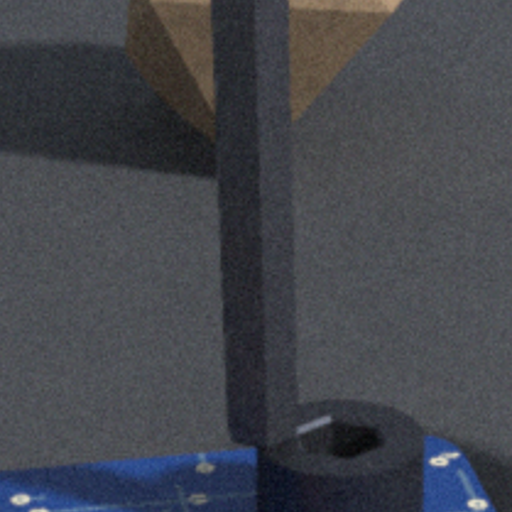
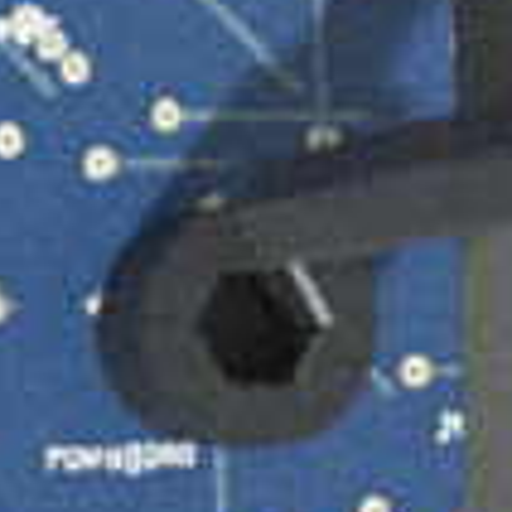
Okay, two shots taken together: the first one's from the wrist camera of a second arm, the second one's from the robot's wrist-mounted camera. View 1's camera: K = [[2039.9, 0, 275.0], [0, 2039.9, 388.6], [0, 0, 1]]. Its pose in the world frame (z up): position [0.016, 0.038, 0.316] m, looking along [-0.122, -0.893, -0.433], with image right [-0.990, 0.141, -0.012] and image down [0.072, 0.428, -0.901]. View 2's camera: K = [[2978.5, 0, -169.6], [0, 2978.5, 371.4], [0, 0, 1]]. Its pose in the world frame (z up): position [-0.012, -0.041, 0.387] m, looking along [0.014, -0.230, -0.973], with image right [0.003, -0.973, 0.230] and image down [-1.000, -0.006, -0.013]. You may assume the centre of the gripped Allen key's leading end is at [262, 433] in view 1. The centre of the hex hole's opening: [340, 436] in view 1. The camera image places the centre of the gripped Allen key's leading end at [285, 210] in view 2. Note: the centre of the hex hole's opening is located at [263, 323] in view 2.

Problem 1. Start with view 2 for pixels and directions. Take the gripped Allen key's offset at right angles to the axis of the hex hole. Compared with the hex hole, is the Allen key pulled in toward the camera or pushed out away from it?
Pushed out
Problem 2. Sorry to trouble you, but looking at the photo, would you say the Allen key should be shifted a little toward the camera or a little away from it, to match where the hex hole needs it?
toward
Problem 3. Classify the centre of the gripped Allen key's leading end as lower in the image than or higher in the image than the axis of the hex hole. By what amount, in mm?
Higher, 5.5 mm
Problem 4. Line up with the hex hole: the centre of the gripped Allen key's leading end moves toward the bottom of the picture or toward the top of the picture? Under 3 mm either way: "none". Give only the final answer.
Down
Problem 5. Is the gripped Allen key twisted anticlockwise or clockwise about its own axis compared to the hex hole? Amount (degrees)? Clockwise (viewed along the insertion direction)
Clockwise, 2°
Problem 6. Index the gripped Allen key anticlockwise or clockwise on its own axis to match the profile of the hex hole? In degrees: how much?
Anticlockwise, 2°
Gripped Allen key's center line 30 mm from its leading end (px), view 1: [250, 43]
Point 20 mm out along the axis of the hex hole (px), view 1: [340, 184]
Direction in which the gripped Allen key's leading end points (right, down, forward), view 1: [0.02, 0.90, 0.44]
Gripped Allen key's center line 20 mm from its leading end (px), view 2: [457, 175]
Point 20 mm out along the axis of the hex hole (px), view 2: [432, 310]
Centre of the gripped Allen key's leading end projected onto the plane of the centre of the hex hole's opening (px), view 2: [283, 211]
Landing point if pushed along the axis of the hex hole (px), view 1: [262, 435]
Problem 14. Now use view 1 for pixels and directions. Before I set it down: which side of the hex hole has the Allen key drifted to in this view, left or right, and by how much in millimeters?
Left, 5.8 millimeters
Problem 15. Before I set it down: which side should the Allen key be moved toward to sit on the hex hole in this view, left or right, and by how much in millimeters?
Right, 5.8 millimeters
